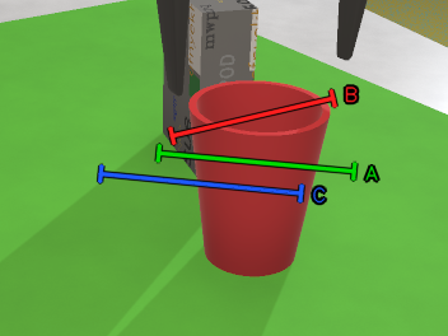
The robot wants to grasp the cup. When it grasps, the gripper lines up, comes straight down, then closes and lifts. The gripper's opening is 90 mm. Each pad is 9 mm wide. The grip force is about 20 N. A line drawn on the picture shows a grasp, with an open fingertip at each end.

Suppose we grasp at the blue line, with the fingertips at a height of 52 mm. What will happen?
A finger catches its edge, and pushes it aside.
